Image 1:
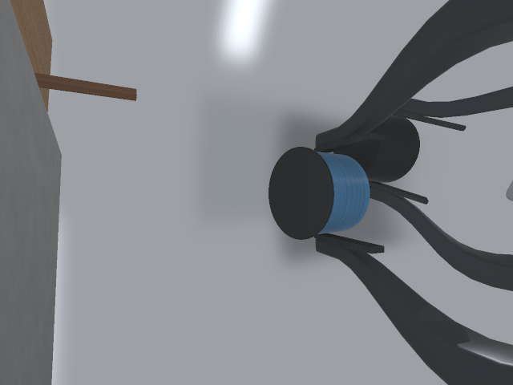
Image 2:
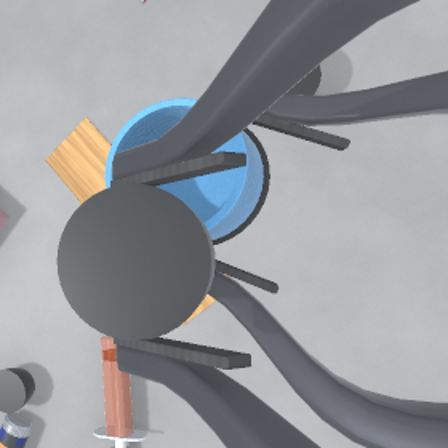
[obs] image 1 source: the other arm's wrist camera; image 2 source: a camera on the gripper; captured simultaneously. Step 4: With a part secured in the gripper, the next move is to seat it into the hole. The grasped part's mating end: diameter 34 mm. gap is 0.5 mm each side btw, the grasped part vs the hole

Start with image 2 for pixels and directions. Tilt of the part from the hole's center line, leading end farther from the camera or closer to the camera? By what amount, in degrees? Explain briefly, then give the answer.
If it were straight, the part would be seen about 19° from end-on
It's seen about 15° from end-on
Its back end leans 19 - 15 = 4° closer to the camera, so its leading end points farther from the camera
=> Farther, 4°
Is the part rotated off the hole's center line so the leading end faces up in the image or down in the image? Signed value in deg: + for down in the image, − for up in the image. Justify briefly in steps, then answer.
Leading end at [155, 259]
20 mm back along its center line: [133, 261]
If it were straight, that would be at [127, 260]
The difference has a component of 0.1 px down in the image
At about 4.21 px/mm, that's 0.1 / 4.21 = 0.0 mm
Its back end leans asin(0.0 / 20) = 0° that way
=> 0
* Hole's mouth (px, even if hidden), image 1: [335, 192]
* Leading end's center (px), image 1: [354, 145]
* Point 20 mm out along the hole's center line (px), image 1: [359, 192]
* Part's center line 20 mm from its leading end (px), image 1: [380, 148]
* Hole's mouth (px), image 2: [170, 169]
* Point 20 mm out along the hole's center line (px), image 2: [144, 158]
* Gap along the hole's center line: 5.1 mm
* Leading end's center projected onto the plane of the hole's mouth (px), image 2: [162, 259]
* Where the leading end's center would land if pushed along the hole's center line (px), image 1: [348, 144]
